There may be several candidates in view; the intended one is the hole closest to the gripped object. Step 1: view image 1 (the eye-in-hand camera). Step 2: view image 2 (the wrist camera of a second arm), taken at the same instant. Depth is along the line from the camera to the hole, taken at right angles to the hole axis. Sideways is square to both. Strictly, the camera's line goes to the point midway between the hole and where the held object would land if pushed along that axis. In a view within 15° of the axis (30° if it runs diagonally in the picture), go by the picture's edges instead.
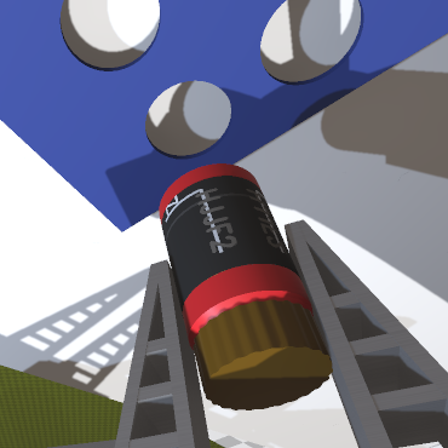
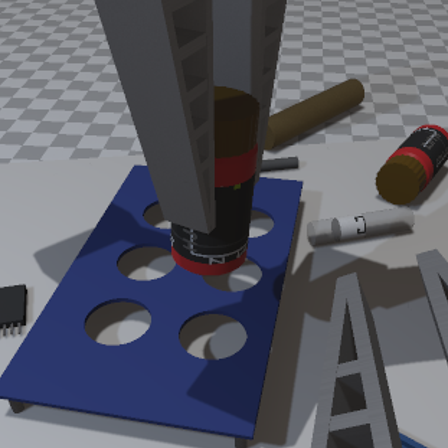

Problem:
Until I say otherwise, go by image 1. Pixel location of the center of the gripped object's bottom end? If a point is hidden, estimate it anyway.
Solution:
(207, 200)

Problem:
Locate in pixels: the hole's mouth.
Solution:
(188, 122)

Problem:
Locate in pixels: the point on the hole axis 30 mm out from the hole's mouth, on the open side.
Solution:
(201, 173)

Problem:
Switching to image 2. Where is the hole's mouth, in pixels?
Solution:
(212, 333)

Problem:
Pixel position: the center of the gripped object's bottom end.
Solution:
(208, 255)

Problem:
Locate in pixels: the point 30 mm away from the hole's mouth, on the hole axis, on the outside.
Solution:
(211, 282)

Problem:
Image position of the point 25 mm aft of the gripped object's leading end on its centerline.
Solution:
(211, 200)

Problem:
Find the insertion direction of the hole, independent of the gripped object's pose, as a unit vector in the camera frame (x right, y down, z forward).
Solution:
[0.00, 0.72, 0.70]

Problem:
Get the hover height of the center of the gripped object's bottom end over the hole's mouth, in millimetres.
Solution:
44.1

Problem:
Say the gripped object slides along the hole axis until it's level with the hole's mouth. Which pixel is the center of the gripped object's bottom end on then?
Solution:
(211, 333)

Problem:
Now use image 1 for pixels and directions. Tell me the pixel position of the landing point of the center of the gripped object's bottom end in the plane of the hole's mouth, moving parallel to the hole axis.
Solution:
(187, 121)

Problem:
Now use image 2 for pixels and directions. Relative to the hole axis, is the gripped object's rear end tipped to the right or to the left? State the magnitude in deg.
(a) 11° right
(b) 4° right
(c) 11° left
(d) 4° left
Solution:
b

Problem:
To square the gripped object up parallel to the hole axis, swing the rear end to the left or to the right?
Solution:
Left

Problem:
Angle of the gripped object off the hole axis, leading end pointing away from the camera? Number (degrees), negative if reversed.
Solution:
-1

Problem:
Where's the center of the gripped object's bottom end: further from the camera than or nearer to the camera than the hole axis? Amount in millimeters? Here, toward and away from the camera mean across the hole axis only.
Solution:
0.1 mm further
